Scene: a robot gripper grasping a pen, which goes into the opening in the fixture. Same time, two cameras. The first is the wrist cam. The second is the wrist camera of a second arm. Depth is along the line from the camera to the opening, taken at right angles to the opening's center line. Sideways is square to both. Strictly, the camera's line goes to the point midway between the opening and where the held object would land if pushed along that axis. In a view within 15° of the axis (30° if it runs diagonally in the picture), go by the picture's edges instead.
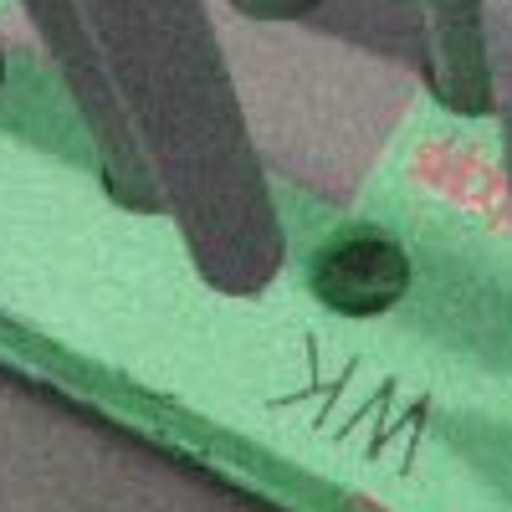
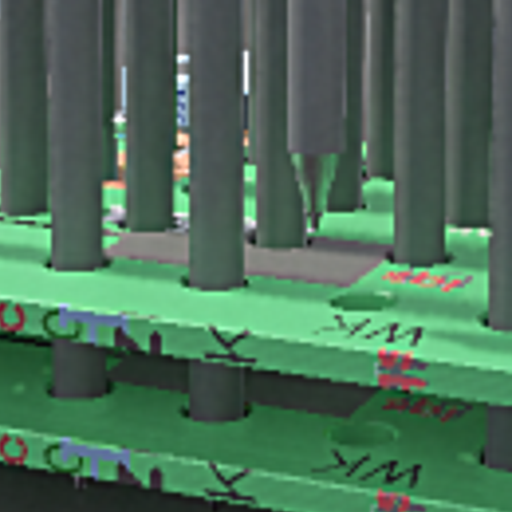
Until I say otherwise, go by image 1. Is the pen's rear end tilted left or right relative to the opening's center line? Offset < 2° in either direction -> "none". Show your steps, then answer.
Bottom at (258, 298)
50 mm back along its center line: (147, 19)
If it were straight, that would be at (141, 23)
The difference has a component of 7.4 px right
At about 16.74 px/mm, that's 7.4 / 16.74 = 0.4 mm
Its rear end leans asin(0.4 / 50) = 0° that way
Final answer: none
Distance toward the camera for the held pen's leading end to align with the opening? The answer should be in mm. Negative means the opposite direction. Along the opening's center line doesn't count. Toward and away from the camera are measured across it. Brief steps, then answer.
Image 1: bottom at (258, 298), opening at (359, 266)
Image 2: bottom at (314, 230), opening at (362, 299)
Let g be the gap along the axis, d the offset away from image 1's camera, and s the offset to the right in image 1
s ≈ -8.5 mm
In image 1 it looks 0.0 mm out along the axis: 0.36 g + 0.93 d + 0.05 s = 0.0
In image 2 it looks 8.3 mm out along the axis: 0.95 g + 0.27 d + 0.14 s = 8.3
Solving: g = 11.1 mm, d = -3.8 mm
Final answer: -3.8
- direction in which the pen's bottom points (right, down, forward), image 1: [-0.01, 0.47, 0.88]
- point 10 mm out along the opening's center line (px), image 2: (362, 223)
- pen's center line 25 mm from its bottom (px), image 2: (317, 29)
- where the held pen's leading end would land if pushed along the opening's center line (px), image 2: (314, 317)
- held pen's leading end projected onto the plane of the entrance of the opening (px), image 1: (276, 343)
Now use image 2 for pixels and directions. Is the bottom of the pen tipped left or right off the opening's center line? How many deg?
0°
